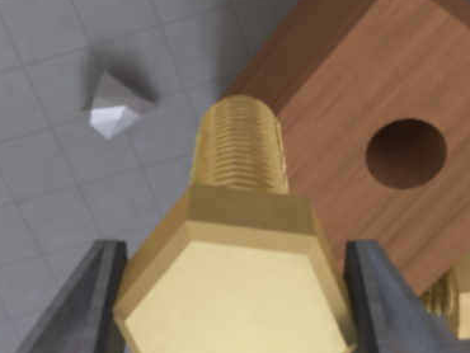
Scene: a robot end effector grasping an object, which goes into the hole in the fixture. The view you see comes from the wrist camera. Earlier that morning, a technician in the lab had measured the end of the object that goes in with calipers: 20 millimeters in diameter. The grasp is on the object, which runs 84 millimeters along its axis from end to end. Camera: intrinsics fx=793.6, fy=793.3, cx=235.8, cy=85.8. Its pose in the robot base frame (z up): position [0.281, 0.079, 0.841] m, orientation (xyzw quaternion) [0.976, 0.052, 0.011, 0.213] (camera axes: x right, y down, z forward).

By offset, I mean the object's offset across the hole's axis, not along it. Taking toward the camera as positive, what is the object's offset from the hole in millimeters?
17 mm
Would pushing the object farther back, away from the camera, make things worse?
No
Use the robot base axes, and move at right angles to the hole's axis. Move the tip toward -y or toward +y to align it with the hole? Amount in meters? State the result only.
-y, 0.004 m
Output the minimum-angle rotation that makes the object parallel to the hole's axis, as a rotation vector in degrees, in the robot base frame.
[8, 1, 0]
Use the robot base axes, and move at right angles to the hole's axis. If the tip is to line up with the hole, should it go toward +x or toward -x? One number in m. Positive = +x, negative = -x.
0.042
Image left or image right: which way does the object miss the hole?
Image left
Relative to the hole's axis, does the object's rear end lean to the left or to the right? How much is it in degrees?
Right, 1.4°
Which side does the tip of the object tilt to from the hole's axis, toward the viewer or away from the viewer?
Away
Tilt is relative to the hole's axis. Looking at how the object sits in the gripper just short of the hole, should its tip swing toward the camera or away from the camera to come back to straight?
Its tip should swing 8.2° toward the camera.
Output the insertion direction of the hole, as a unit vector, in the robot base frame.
[0.00, 0.00, -1.00]
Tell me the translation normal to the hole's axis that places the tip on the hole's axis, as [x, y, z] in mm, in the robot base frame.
[42.4, -3.7, 0.0]
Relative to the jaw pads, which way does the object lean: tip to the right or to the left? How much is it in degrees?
Right, 0.5°
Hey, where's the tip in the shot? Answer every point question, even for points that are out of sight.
(239, 132)
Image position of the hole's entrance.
(406, 154)
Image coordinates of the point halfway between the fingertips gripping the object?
(236, 271)
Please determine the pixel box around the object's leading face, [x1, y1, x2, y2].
[202, 96, 276, 167]
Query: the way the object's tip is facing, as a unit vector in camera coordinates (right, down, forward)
[0.01, -0.28, 0.96]
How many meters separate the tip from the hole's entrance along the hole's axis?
0.004 m
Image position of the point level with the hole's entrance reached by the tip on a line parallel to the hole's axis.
(239, 125)
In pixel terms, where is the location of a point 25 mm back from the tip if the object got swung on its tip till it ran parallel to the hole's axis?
(239, 187)
